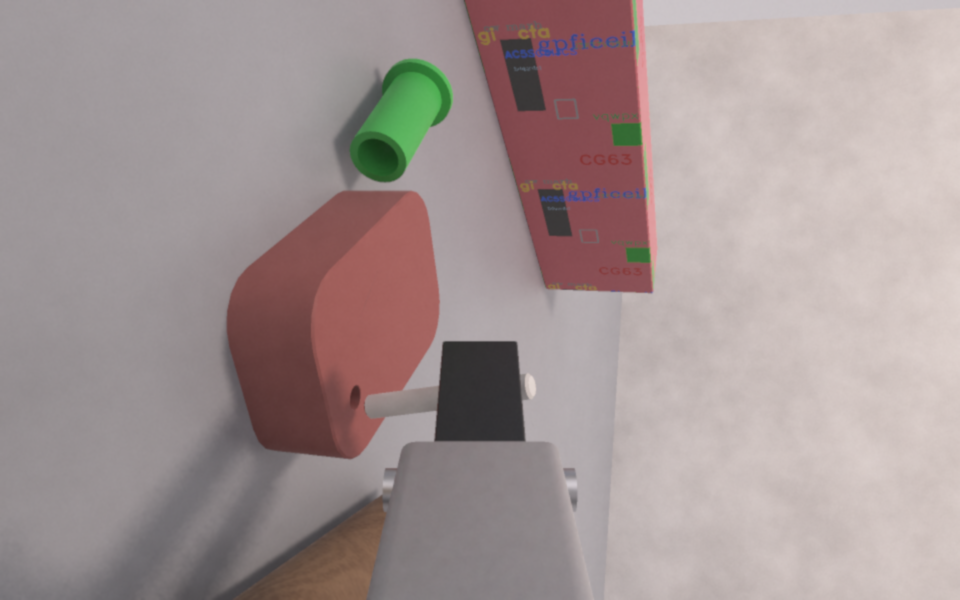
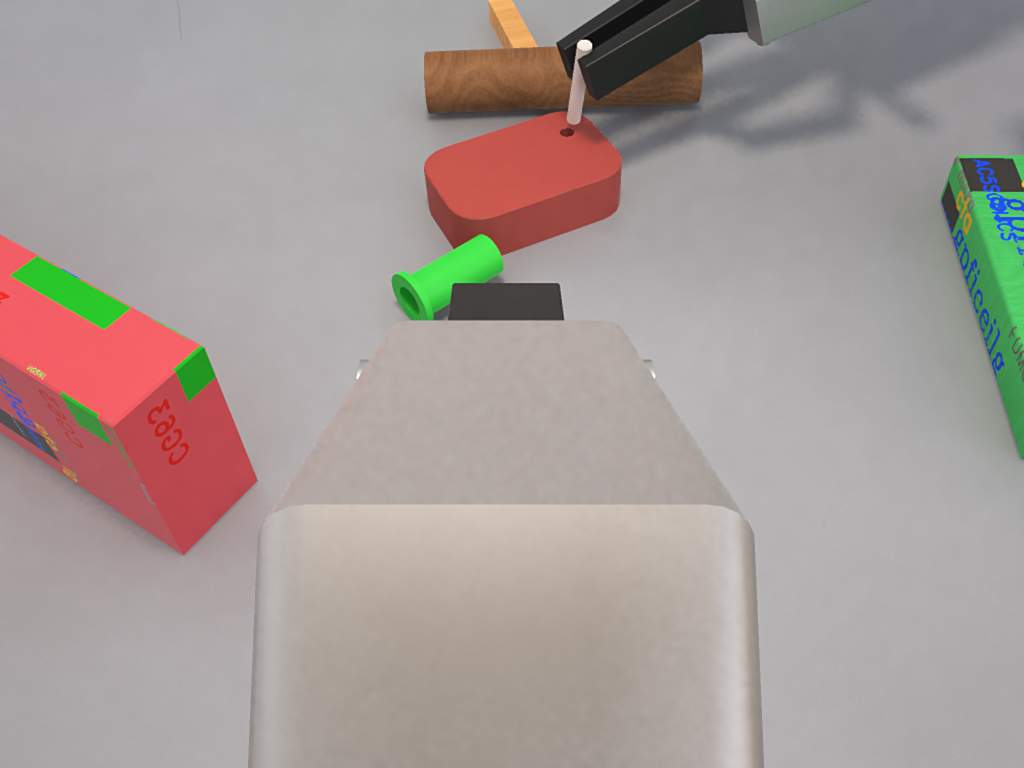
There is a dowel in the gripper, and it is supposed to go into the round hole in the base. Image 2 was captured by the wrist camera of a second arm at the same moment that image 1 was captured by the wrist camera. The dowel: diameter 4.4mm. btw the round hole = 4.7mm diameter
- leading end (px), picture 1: x=368, y=407
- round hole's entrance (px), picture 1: x=355, y=397
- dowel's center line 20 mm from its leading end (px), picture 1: x=465, y=394
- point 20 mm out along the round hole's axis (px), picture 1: x=455, y=406
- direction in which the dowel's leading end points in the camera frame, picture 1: [-0.91, 0.16, 0.37]
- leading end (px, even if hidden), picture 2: x=573, y=120
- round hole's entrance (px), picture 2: x=567, y=132
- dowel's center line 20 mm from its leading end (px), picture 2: x=580, y=75
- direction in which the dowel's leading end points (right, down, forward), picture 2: [-0.05, 0.47, 0.88]
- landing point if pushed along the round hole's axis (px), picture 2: x=573, y=129
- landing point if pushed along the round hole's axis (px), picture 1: x=350, y=405
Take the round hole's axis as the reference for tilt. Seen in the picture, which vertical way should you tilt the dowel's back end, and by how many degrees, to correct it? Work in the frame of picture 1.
Down, 10.8°
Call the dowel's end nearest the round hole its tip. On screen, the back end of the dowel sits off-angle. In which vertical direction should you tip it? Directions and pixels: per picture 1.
Down
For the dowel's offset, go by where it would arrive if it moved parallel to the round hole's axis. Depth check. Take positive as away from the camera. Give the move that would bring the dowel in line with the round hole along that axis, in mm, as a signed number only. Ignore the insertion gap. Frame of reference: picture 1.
+1.8
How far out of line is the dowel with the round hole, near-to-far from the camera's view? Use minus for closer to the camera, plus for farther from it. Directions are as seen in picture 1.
-1.8 mm
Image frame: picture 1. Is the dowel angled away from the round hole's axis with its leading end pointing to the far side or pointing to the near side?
far side
